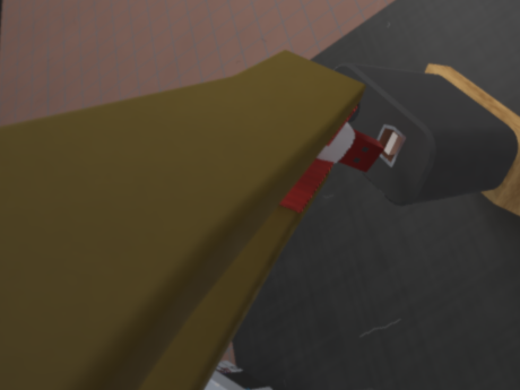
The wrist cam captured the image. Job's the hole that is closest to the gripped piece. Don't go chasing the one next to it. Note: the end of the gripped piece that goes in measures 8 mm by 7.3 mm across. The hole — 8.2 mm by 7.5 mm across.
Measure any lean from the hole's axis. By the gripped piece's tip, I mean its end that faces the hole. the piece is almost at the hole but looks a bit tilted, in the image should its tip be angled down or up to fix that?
its tip should be angled up.
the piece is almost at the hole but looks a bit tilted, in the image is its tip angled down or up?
its tip is angled down.
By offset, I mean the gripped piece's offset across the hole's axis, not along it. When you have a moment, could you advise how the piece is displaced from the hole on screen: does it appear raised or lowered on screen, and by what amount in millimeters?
Lowered, 3 mm
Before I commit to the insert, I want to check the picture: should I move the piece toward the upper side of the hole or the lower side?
Move it toward the upper side in the picture.
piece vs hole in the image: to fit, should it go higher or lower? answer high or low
high
